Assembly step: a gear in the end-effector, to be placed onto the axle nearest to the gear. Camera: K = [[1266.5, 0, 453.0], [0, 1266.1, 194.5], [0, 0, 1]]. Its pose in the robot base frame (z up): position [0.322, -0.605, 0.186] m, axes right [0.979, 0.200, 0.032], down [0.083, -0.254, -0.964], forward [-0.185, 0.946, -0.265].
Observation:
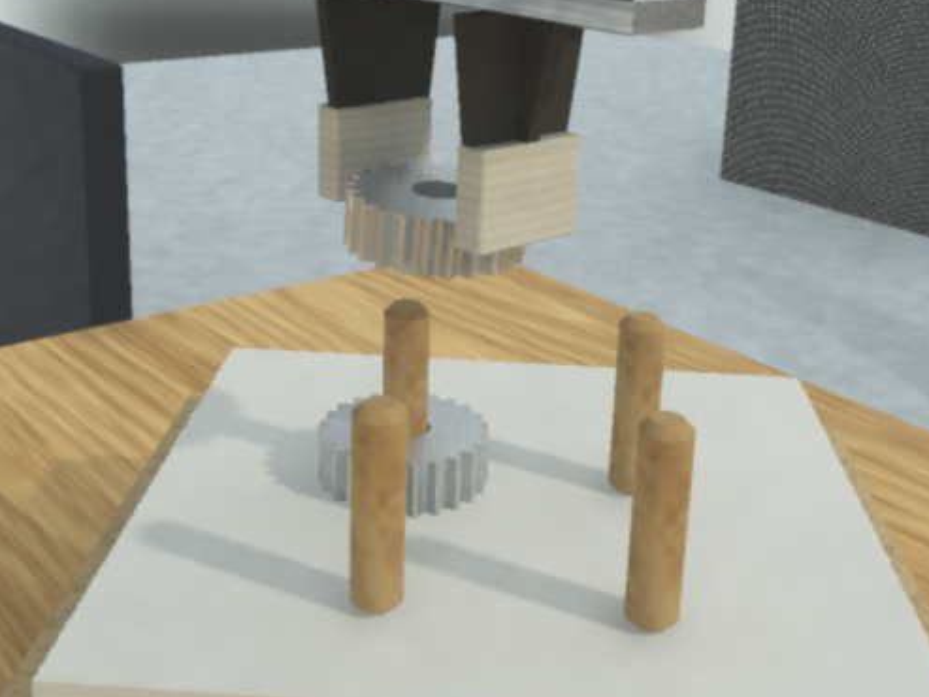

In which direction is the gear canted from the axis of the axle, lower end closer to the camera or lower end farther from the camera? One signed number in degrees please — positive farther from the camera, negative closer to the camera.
3

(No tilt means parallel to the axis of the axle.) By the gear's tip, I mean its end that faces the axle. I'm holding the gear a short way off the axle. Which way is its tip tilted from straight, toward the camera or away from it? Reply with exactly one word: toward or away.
away

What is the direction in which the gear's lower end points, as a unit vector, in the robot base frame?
[-0.06, 0.05, -1.00]

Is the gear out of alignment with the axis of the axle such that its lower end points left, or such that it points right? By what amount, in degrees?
left, 3 deg

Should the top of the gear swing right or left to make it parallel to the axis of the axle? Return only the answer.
left

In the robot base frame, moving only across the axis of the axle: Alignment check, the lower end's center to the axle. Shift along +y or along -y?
+y

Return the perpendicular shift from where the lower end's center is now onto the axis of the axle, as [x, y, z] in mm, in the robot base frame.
[-6.6, 5.8, 0.0]

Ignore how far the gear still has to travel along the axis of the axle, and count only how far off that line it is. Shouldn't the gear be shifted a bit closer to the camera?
No

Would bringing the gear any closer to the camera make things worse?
Yes

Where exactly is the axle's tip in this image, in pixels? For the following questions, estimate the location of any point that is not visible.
[407, 303]

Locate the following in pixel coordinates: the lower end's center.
[434, 244]

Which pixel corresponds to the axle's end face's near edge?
[407, 308]

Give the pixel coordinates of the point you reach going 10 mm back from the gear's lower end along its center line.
[438, 198]

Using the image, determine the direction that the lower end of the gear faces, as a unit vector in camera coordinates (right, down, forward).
[-0.08, 0.94, 0.32]

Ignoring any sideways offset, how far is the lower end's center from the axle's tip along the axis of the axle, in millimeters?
15 mm

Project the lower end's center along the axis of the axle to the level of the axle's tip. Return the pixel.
[432, 316]
